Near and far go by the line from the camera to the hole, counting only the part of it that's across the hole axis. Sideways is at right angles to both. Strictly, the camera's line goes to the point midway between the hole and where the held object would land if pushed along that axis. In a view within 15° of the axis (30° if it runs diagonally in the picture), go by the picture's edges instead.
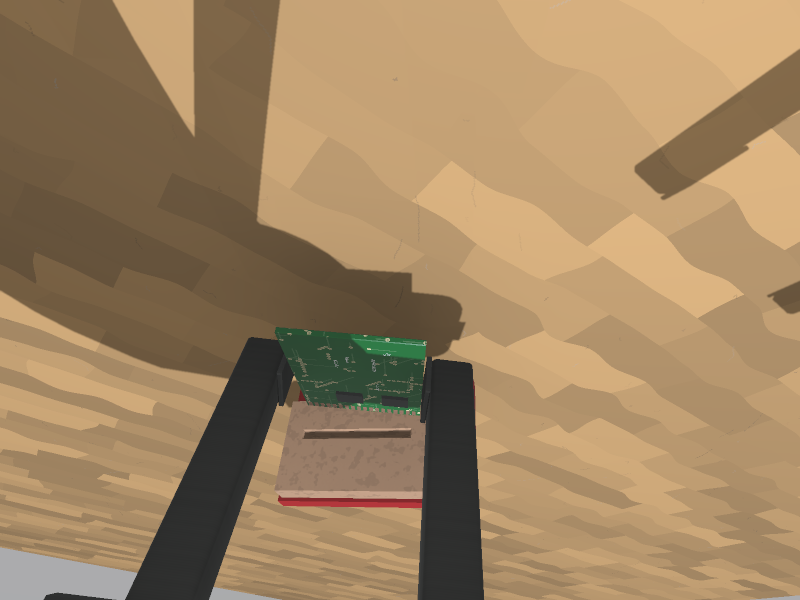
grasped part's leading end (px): (363, 408)
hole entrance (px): (355, 433)
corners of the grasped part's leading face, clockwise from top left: (309, 400), (420, 411), (419, 416), (308, 405)
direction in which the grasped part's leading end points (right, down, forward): [0.00, 0.50, 0.87]
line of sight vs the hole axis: 29 degrees
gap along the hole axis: 13 mm
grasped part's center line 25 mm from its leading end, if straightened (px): (344, 369)
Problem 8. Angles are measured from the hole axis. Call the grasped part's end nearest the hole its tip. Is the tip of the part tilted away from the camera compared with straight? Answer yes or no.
yes
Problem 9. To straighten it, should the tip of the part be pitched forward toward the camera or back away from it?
The tip should be pitched forward toward the camera.
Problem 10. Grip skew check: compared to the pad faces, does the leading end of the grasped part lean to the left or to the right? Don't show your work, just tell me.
right
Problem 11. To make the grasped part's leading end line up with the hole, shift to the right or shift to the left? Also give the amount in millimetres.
6 mm left
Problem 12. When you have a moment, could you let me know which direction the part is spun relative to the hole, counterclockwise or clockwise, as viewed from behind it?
Clockwise
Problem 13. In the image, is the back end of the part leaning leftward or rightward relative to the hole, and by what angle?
Rightward, 5°
